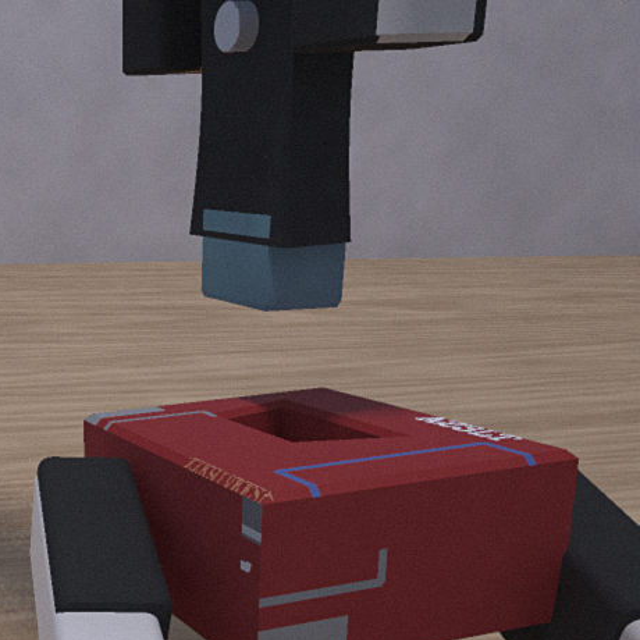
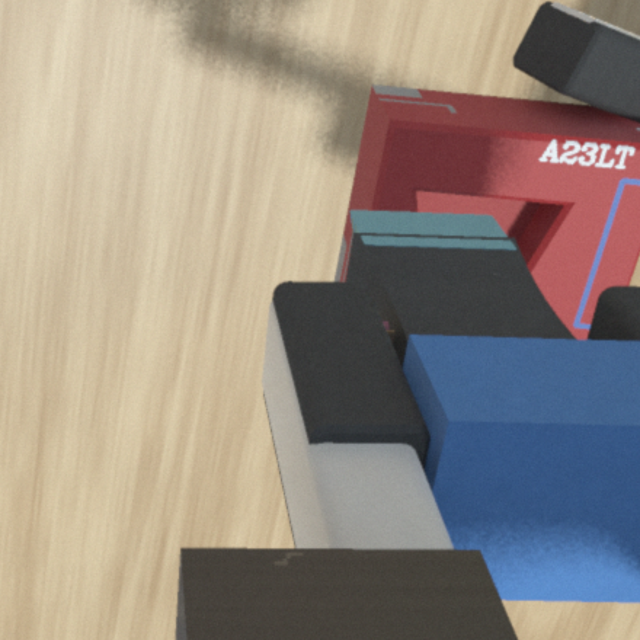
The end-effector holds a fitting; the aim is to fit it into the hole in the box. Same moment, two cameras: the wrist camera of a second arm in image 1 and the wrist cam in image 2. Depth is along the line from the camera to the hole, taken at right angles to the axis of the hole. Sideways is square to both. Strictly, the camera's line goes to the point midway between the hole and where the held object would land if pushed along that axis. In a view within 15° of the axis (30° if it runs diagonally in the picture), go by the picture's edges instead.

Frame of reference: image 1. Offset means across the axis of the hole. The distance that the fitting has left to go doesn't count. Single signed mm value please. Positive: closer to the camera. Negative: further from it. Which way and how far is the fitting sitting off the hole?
-11.6
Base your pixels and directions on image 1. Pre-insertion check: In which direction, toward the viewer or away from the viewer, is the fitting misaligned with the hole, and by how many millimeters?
Away from the viewer, 11.6 mm
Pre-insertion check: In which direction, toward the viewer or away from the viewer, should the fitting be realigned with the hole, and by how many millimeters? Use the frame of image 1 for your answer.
Toward the viewer, 11.6 mm
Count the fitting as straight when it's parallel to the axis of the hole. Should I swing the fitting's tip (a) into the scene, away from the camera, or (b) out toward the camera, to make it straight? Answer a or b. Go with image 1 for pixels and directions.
b
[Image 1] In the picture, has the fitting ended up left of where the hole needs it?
Yes
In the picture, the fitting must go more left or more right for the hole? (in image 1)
More right
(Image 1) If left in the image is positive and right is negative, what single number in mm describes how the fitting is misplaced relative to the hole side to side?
+4.0 mm
